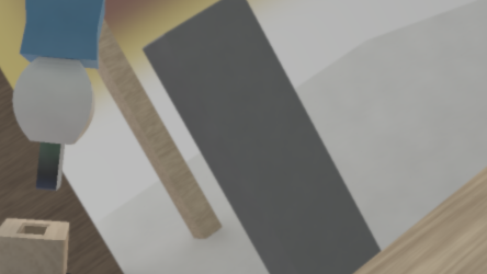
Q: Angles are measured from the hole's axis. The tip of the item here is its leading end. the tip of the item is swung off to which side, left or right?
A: left
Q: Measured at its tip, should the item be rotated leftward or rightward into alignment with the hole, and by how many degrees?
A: Rightward, 3°
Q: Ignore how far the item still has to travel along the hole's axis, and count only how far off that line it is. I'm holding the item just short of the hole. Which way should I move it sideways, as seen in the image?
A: Left.
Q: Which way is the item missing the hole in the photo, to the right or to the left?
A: It's missing it to the right.
